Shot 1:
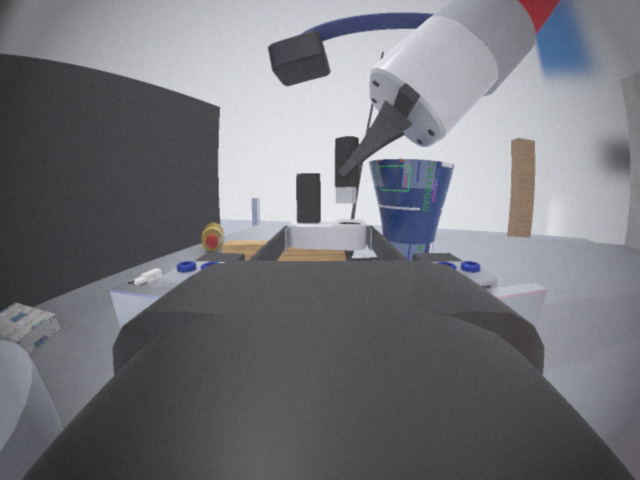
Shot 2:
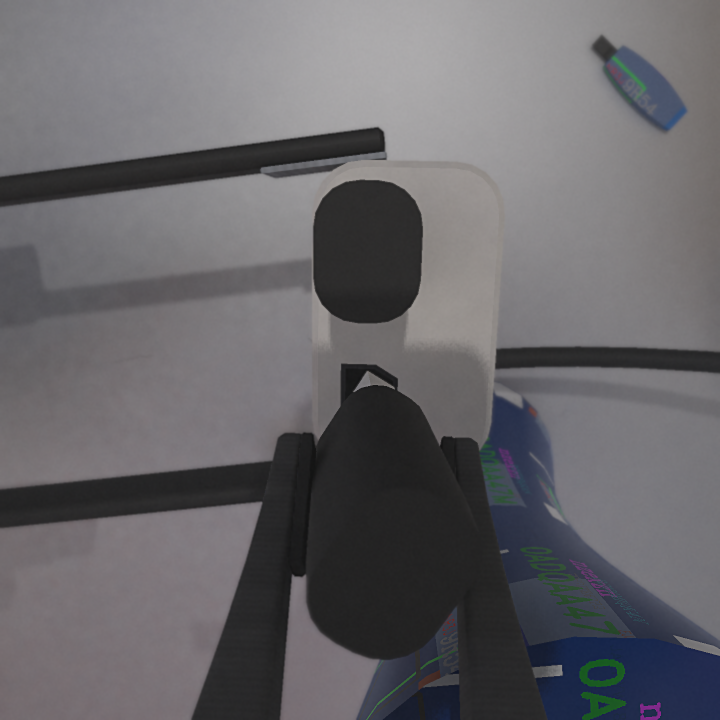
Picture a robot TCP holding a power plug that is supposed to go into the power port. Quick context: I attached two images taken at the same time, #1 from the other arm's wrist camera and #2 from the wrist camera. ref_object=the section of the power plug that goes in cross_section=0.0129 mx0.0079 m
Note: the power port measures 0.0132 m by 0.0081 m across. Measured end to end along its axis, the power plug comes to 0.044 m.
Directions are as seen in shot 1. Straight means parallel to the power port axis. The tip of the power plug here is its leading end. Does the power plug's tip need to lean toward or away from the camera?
It needs to lean away from the camera.
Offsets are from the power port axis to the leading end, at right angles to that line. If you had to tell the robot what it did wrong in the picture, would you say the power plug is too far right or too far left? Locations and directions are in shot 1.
I'd say it's too far left.
